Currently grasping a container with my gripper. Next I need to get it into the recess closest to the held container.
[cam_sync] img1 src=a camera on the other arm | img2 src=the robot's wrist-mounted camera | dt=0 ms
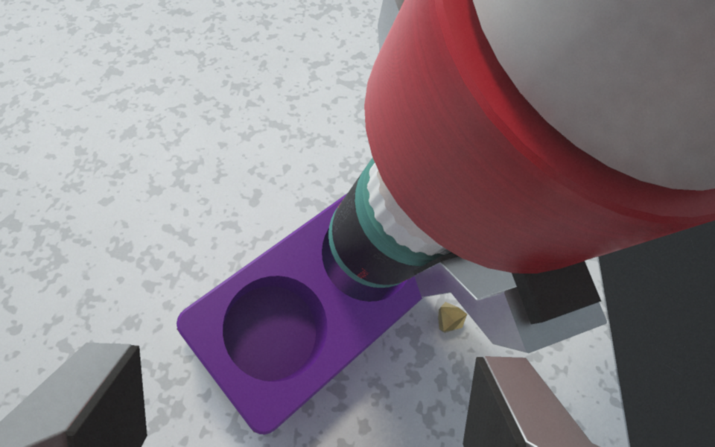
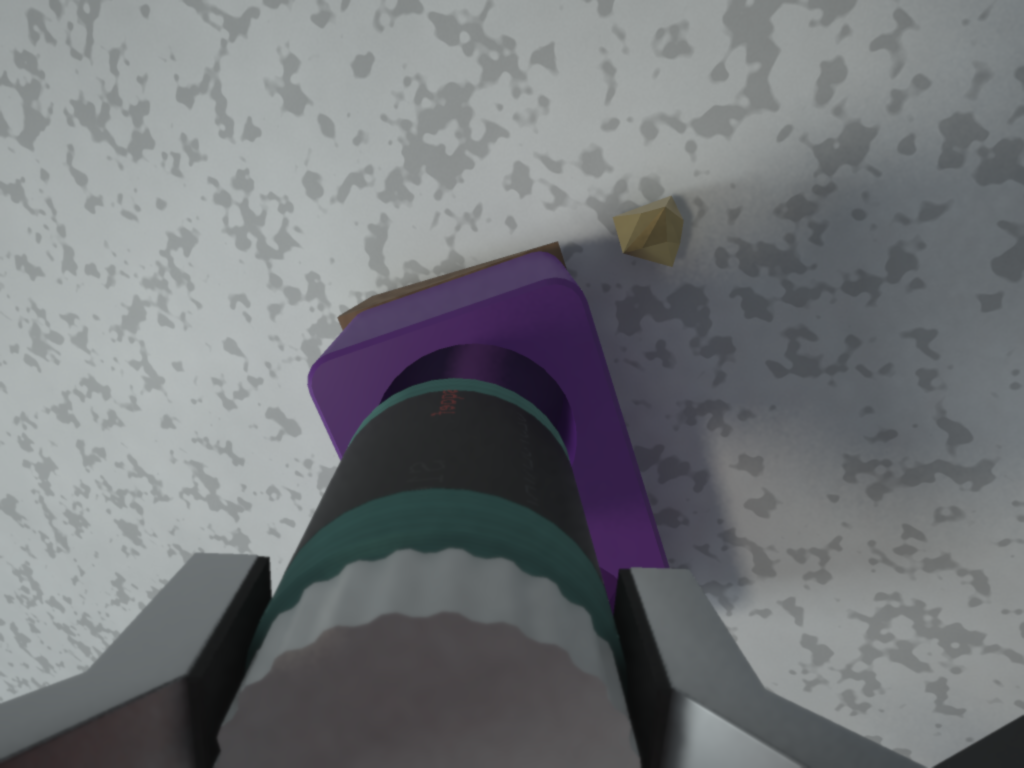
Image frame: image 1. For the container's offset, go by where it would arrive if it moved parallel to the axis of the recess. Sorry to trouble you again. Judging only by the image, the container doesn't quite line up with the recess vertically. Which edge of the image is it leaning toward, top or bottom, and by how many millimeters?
Top, 2.8 mm

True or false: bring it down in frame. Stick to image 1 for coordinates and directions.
True

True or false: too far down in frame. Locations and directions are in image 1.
False

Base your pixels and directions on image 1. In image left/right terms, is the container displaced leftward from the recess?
Yes
